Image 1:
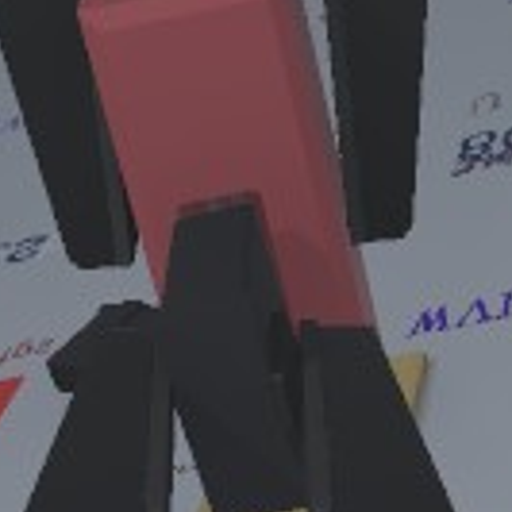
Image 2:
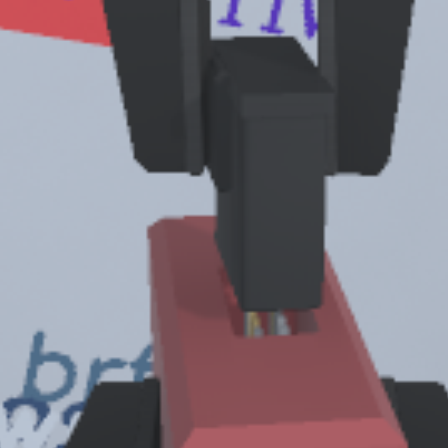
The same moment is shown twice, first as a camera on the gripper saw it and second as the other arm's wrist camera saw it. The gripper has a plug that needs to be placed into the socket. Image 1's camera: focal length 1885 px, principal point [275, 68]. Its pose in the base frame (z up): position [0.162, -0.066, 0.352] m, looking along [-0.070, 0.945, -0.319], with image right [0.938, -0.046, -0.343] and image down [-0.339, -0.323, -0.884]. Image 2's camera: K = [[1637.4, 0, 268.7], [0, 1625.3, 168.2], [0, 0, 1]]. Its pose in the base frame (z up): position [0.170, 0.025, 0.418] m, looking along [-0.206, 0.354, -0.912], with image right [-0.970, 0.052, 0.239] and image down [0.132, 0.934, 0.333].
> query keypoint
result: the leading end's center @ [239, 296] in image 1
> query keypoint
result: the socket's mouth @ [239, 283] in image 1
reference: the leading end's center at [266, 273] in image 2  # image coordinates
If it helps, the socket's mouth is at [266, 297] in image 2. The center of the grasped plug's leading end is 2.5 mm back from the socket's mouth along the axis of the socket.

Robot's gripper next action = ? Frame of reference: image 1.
Turn the plug 3° clockwise, as seen from its back end. Then push it straight in.
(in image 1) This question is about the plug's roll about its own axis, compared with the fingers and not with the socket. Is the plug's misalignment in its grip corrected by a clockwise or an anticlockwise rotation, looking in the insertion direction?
Clockwise
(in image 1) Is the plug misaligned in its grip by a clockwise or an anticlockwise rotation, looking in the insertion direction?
Anticlockwise
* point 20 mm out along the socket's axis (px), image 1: [238, 404]
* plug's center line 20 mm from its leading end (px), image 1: [230, 414]
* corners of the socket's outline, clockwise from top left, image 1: [175, 205], [259, 188], [302, 359], [221, 375]
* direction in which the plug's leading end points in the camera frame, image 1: [0.02, -0.36, 0.93]
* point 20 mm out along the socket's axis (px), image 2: [263, 93]
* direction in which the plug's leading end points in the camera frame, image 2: [-0.02, 0.95, 0.32]
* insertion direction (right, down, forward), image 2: [0.01, 0.96, 0.30]
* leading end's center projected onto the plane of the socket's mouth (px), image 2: [266, 298]
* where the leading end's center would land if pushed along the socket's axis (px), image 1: [239, 283]
